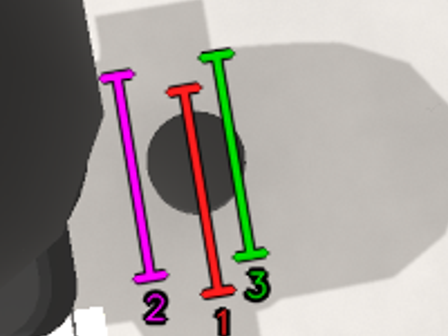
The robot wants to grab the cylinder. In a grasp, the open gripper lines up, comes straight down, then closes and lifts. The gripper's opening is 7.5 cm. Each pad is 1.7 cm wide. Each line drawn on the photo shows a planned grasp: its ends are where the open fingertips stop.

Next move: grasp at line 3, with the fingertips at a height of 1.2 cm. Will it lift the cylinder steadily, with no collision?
Yes.
